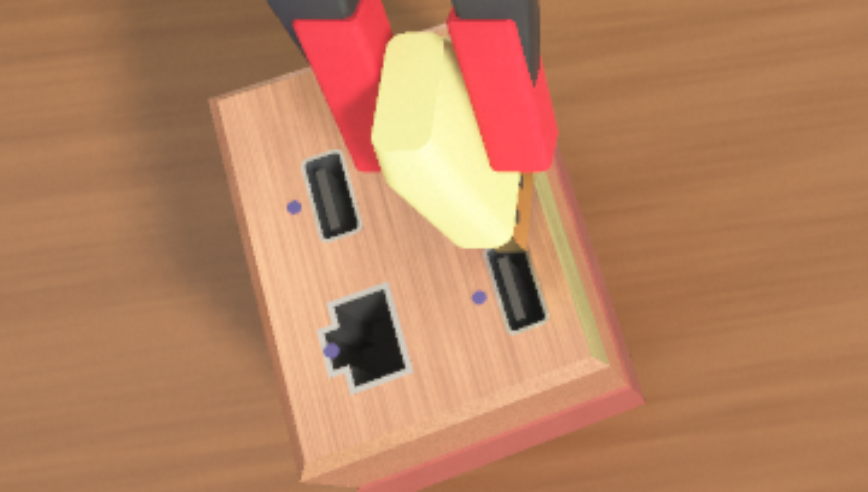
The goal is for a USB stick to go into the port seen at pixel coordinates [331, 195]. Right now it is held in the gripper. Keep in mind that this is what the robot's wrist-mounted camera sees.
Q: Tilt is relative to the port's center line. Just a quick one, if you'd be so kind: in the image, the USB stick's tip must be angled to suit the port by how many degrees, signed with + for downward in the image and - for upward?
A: -4°
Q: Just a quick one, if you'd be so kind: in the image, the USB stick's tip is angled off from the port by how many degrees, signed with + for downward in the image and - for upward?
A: +4°
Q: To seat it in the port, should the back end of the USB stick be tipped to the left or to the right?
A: right
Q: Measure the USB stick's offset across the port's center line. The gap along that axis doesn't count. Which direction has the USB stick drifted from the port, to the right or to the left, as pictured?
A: It has drifted to the right.
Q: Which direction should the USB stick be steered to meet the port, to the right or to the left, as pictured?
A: It should be steered to the left.
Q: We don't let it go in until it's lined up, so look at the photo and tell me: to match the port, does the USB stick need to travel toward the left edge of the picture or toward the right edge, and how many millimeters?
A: Toward the left edge, 28 mm
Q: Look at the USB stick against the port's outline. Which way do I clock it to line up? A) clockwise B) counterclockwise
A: B
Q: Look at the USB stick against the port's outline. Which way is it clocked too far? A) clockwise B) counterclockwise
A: A
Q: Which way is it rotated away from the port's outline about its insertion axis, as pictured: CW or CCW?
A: CW
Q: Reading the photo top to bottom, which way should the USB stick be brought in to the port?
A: Toward the top
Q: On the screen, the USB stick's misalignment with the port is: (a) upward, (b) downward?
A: (b) downward
